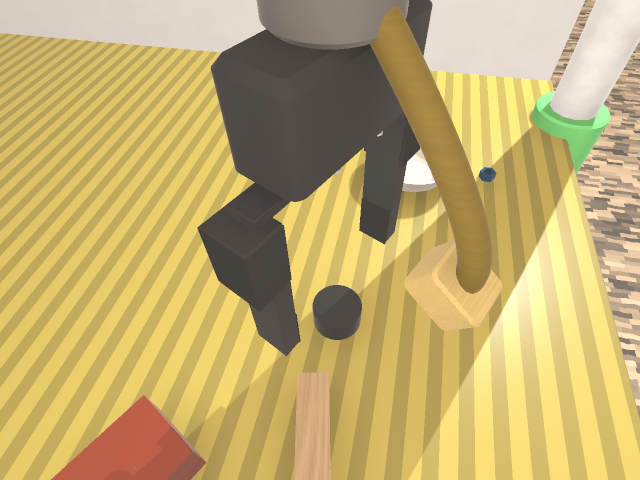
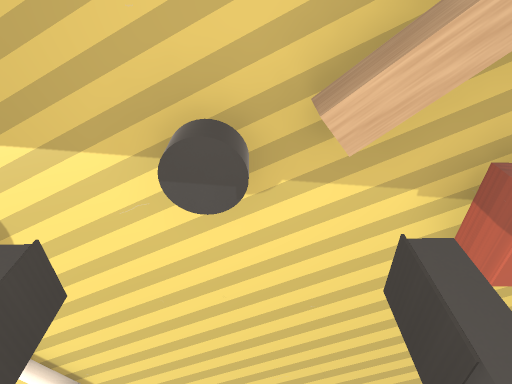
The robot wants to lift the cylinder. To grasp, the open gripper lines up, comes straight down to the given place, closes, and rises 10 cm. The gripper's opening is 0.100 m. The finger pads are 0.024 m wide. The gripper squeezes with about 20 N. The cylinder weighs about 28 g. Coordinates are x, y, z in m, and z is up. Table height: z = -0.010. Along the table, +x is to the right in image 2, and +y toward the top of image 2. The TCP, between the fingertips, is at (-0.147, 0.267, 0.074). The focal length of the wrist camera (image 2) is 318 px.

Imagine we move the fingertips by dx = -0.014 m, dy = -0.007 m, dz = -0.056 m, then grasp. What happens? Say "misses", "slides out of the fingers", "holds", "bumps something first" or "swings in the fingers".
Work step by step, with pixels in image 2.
Open fingertips: (92, 188) and (311, 185)
Their height above the table: 0.027 m
Way in: clear.
Between the pads: nothing. They close 0.006 m short of it.
Answer: misses

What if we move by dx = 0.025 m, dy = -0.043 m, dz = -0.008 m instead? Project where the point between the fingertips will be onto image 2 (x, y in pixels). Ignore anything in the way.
(294, 328)

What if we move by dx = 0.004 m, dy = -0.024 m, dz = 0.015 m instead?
(237, 360)
